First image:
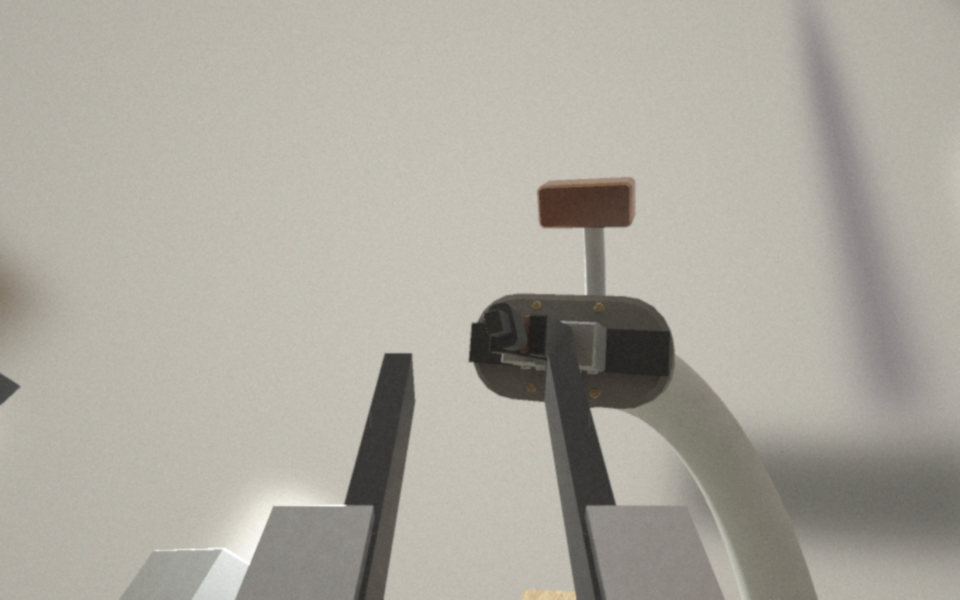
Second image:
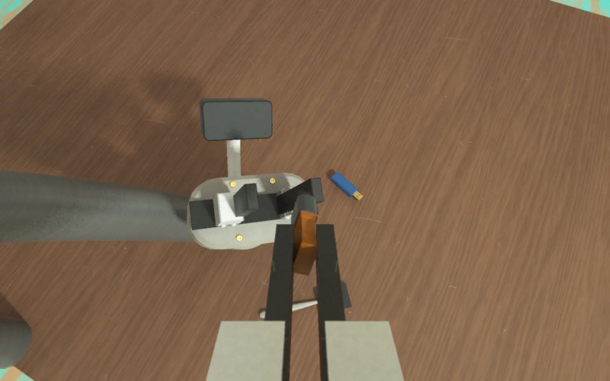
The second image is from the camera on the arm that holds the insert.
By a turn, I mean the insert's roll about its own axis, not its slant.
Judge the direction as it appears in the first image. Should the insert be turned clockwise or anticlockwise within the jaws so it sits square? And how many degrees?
Clockwise, 17°
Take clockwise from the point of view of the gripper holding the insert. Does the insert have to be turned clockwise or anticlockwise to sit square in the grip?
Anticlockwise
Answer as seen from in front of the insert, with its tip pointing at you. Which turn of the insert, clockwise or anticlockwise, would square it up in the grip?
Clockwise
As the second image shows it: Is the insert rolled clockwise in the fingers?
Yes
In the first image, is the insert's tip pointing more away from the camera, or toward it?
Toward
